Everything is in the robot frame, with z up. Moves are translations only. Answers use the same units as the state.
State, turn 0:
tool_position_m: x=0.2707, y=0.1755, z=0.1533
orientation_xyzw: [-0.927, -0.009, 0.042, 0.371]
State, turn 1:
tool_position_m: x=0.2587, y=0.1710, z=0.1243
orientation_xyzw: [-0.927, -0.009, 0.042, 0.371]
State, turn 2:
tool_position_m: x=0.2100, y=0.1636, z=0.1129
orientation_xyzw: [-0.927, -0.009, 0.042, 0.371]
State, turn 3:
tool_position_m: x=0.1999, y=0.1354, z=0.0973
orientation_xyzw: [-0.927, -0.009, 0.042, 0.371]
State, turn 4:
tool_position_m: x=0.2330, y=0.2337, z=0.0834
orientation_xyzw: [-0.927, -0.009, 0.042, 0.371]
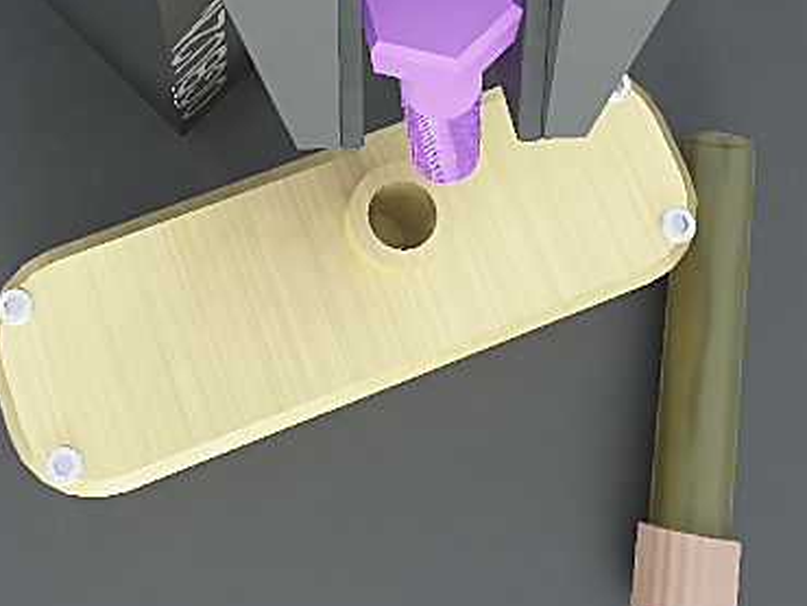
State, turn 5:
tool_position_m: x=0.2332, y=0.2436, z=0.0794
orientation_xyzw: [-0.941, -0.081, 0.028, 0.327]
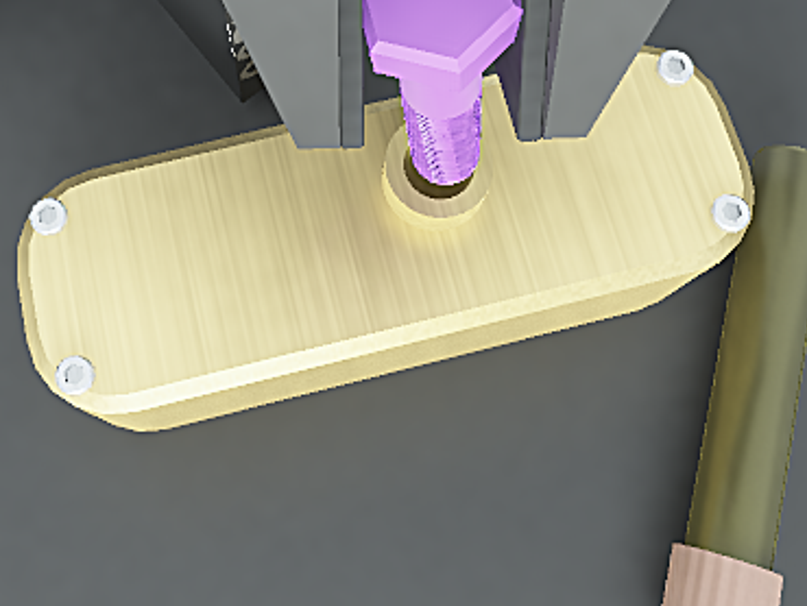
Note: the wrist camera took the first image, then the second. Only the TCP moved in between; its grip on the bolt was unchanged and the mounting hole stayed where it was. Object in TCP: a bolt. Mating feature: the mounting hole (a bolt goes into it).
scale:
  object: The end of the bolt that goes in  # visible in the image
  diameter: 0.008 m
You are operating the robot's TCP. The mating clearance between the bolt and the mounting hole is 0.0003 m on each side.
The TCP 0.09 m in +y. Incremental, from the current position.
x=0.0000, y=0.0900, z=0.0000
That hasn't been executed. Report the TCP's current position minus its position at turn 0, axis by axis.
x=-0.0375, y=0.0681, z=-0.0739
